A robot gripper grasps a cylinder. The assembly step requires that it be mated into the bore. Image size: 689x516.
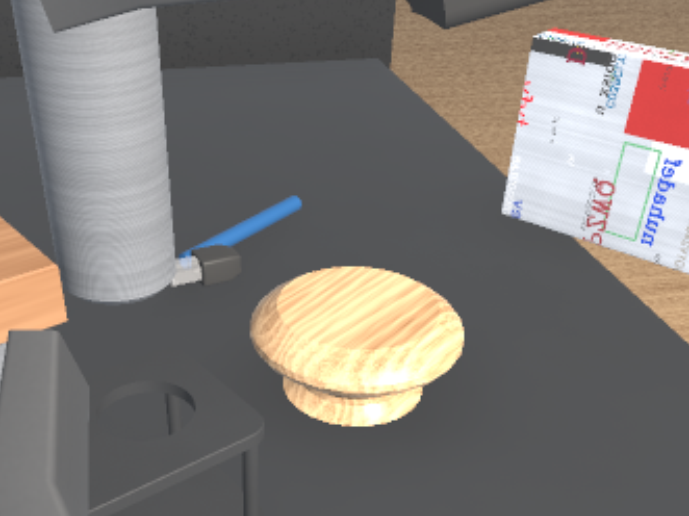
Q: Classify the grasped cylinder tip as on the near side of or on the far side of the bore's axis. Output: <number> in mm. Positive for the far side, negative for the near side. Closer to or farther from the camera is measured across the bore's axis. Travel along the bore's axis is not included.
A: -9
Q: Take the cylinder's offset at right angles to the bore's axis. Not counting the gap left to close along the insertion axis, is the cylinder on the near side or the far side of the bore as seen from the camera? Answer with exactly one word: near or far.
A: near
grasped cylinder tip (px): [119, 279]
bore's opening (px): [145, 409]
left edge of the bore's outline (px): [95, 415]
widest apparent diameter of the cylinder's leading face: 100 px
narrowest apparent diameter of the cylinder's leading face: 47 px
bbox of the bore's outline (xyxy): [95, 380, 195, 440]
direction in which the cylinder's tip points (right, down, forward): [-0.01, 0.79, 0.62]
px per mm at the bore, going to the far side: 2.0
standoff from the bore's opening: 49 mm
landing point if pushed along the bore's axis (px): [137, 427]
